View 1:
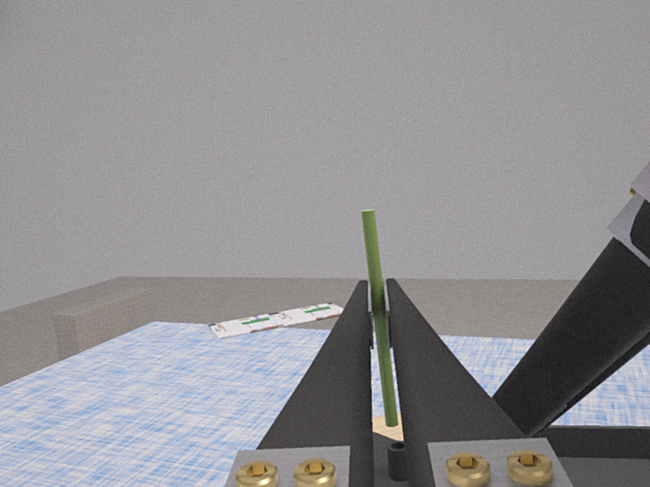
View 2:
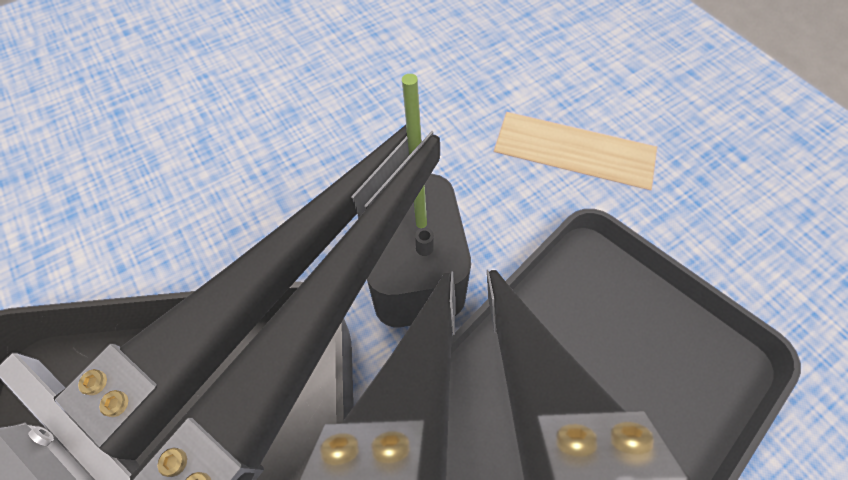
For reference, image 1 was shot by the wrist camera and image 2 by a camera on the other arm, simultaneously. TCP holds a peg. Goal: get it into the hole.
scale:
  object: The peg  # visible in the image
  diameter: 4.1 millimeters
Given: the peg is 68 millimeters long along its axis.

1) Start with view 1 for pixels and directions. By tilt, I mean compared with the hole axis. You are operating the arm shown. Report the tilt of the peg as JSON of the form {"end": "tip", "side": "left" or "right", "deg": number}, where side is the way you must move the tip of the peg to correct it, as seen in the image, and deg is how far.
{"end": "tip", "side": "left", "deg": 2}

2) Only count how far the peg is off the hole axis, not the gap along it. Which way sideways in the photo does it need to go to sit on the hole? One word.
right
